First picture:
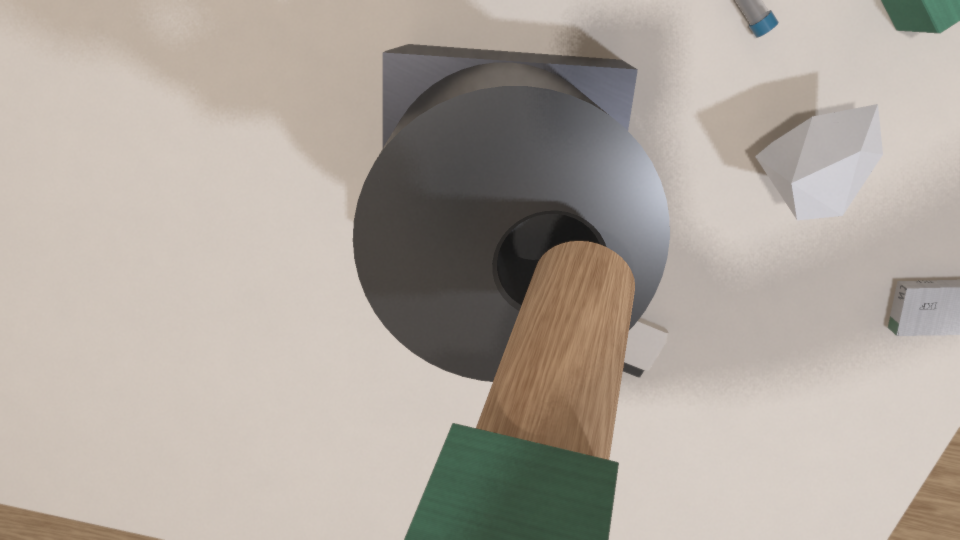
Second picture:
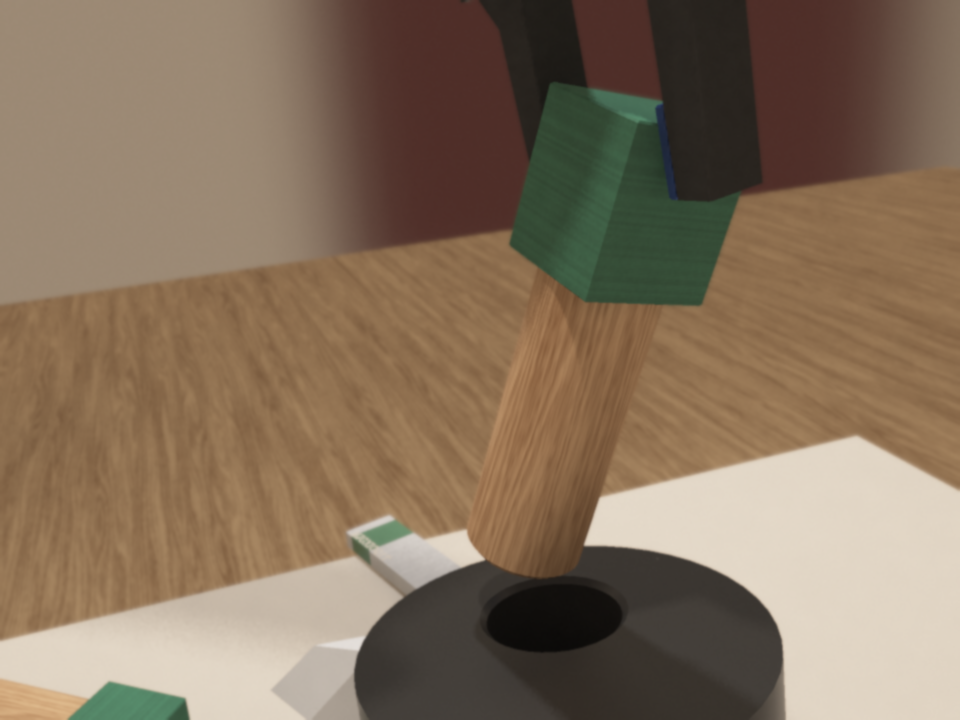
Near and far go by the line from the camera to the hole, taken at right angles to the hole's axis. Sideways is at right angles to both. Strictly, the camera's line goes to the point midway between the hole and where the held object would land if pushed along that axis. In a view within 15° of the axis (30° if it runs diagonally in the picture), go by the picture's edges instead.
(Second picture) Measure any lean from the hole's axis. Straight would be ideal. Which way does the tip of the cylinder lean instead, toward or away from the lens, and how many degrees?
Away from the lens, 8°
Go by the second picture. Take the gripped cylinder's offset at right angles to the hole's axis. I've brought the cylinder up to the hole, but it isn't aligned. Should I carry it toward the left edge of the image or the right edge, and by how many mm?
The right edge, 6.4 mm
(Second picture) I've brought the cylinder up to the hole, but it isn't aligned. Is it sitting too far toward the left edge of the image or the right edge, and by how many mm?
The left edge, 6.4 mm
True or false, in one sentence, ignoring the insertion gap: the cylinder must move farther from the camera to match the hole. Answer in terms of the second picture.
False, it must not move farther from the camera.
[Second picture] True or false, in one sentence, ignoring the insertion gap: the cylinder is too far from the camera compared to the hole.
True, it is too far from the camera.
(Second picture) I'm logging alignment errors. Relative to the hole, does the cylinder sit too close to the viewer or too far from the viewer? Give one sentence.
It sits too far from the viewer.
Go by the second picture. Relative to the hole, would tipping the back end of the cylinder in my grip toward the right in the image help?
No
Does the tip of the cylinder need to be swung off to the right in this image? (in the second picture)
Yes.
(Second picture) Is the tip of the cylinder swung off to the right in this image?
No.
